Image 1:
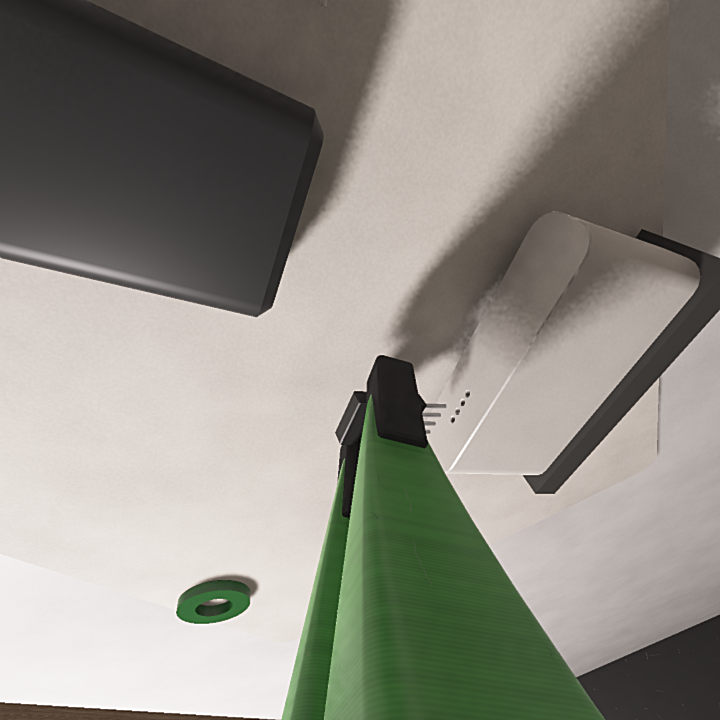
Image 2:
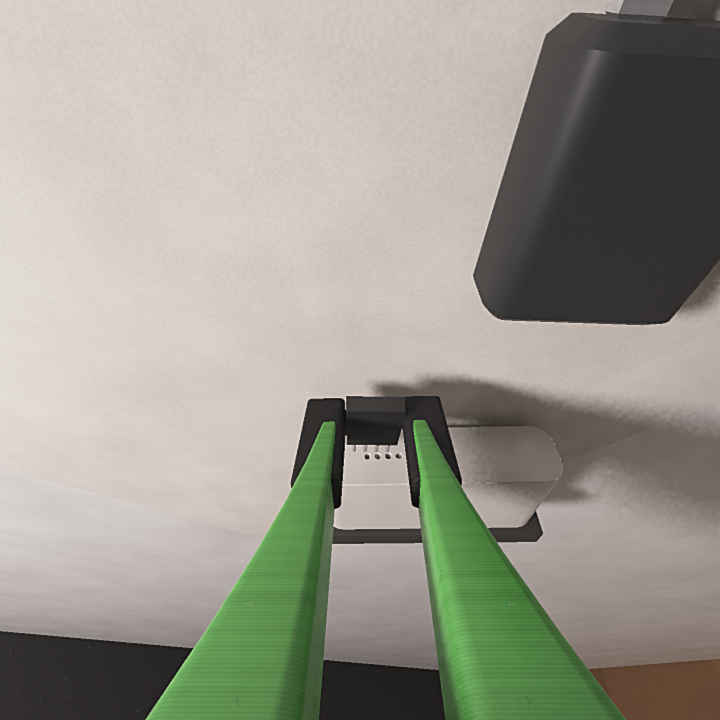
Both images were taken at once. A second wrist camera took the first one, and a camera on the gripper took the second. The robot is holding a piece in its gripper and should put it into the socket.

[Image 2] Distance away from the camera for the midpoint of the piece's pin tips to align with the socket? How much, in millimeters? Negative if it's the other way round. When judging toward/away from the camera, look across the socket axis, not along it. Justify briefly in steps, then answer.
Image 2: tip at (370, 450), socket at (383, 456)
Image 1: tip at (436, 419), socket at (459, 406)
Let g be the gap along the axis, d the offset away from image 2's camera, and s the offset to the right in image 2
s ≈ -4.2 mm
In image 2 it looks 1.8 mm out along the axis: 0.49 g + 0.87 d + 0.03 s = 1.8
In image 1 it looks 6.4 mm out along the axis: 0.81 g + 0.45 d - 0.38 s = 6.4
Solving: g = 6.8 mm, d = -1.6 mm
Answer: 1.6
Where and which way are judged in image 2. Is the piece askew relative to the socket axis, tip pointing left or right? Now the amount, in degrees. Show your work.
Tip at (370, 450)
30 mm back along its center line: (375, 405)
If it were straight, that would be at (367, 390)
The difference has a component of 7.6 px right
At about 3.89 px/mm, that's 7.6 / 3.89 = 2.0 mm
Its back end leans asin(2.0 / 30) = 4° that way, so its tip points left
Answer: 4° left
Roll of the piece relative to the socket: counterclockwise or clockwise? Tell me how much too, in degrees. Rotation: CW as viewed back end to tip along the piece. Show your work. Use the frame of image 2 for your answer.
Across its tip, its midline runs from (351, 449) to (388, 450)
Matched to the socket, that would run from (351, 449) to (388, 450)
So it's rolled about 0°
Answer: 0°
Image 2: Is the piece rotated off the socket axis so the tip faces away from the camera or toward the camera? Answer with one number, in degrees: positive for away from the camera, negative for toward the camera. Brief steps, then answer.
If it were straight, the piece would be seen about 30° from end-on
It's seen about 22° from end-on
Its back end leans 30 - 22 = 8° toward the camera, so its tip points away from the camera
Answer: 8
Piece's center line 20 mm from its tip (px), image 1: (381, 418)
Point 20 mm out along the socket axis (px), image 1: (401, 401)
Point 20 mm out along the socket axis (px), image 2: (383, 421)
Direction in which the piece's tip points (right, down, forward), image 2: [-0.02, 0.57, 0.82]
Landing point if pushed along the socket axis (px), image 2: (370, 460)
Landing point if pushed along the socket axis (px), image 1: (456, 420)
